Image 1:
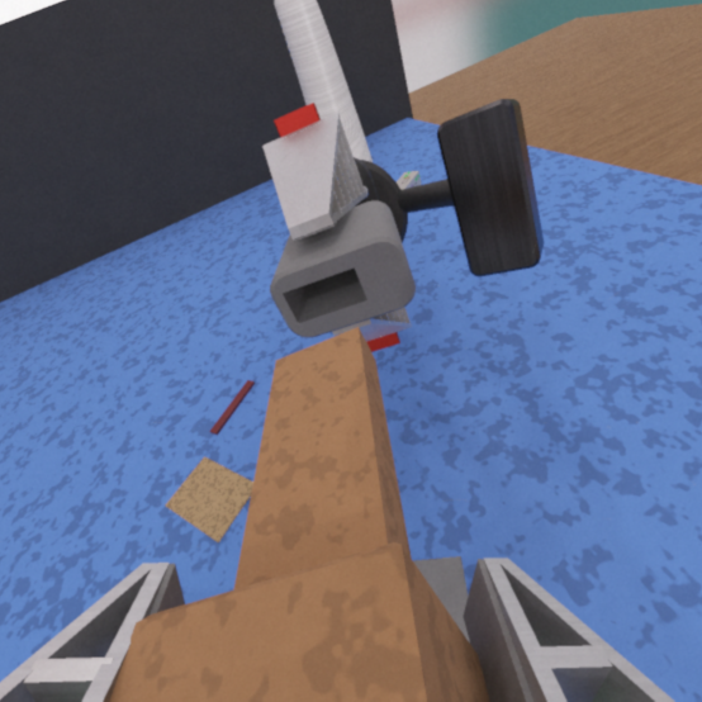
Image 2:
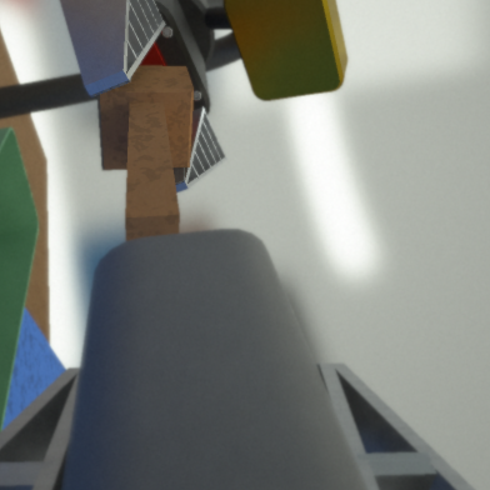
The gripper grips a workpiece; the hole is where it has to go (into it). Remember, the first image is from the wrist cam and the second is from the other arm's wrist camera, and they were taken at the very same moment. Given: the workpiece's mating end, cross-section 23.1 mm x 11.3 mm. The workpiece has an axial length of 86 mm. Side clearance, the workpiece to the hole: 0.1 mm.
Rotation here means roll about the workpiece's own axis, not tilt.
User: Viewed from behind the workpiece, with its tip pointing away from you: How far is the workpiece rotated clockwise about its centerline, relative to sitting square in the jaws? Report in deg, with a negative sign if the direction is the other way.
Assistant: -26
